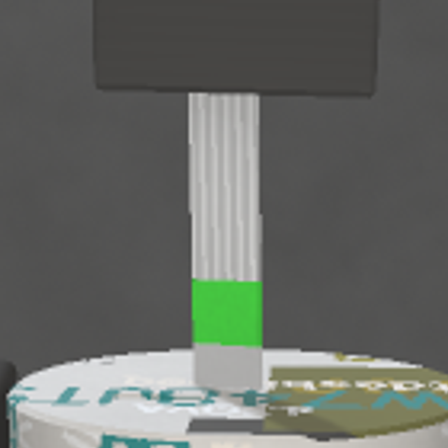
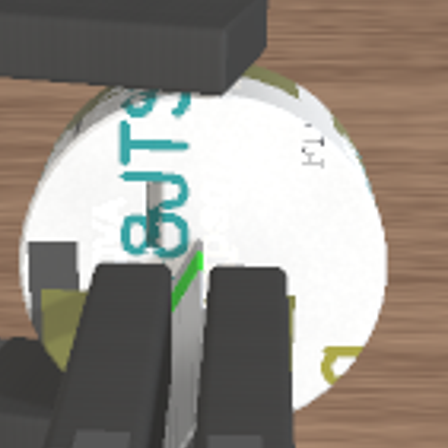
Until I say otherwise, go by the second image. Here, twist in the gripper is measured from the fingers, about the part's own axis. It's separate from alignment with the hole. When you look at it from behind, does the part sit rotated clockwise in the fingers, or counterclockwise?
clockwise
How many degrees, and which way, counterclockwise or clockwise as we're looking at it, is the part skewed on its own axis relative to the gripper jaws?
29 degrees clockwise
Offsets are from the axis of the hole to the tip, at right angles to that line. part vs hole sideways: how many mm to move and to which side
4.4 mm, left
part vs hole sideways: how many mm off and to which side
4.4 mm, right
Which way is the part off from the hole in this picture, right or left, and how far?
Right, 4.4 mm
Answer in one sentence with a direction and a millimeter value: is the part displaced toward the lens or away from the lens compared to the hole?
It is displaced 5.5 mm away from the lens.
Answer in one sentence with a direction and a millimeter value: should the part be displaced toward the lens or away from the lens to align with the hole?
It should be displaced 5.5 mm toward the lens.
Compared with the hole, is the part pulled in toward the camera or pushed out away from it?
Pushed out
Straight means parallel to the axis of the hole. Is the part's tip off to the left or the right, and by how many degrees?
The left, 2°
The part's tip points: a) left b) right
a
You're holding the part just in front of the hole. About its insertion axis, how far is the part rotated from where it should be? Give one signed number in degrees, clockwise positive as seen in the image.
+29°
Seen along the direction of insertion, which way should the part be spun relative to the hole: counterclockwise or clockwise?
It should be spun counterclockwise.
